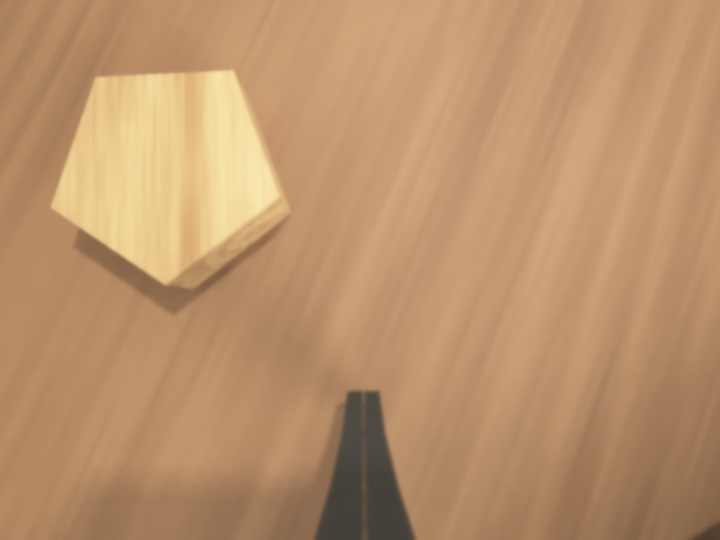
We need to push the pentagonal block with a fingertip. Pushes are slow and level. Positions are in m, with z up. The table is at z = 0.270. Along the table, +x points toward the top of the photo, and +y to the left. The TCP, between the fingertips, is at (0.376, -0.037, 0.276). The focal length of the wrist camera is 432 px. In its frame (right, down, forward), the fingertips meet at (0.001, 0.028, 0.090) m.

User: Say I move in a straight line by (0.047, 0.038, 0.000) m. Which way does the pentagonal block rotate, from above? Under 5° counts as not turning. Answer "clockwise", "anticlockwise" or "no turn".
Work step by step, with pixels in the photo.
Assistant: The push goes from (363, 406) to (188, 185).
In the photo, it goes mostly up.
The center of mass is at (179, 176).
The push's line passes through the center of mass.
Pushing up, through the center of mass, slides it with almost no turn.
Answer: no turn

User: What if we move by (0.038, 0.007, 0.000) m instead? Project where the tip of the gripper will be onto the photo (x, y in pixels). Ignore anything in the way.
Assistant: (332, 226)

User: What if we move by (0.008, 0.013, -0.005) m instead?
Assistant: (303, 366)

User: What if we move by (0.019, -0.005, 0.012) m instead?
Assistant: (393, 315)
